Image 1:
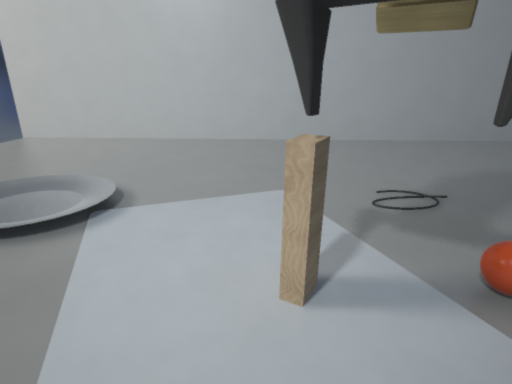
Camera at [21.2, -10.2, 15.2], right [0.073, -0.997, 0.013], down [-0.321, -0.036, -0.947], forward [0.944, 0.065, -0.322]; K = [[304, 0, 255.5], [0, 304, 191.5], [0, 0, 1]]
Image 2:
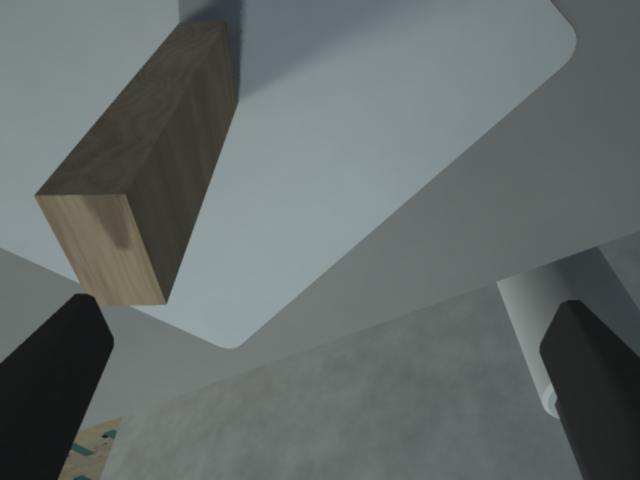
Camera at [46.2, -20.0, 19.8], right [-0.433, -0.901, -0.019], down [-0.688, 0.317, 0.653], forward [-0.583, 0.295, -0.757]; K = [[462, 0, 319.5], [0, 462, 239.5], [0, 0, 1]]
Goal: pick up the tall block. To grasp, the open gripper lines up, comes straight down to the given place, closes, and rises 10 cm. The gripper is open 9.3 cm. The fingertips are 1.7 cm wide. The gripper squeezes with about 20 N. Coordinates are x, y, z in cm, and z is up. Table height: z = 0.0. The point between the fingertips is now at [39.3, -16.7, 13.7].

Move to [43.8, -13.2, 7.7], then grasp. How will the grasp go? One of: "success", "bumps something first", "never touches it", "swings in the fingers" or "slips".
success

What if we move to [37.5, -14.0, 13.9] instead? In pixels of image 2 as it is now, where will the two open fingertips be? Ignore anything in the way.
[67, 400] and [445, 406]

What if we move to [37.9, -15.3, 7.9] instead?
[165, 219] and [446, 222]
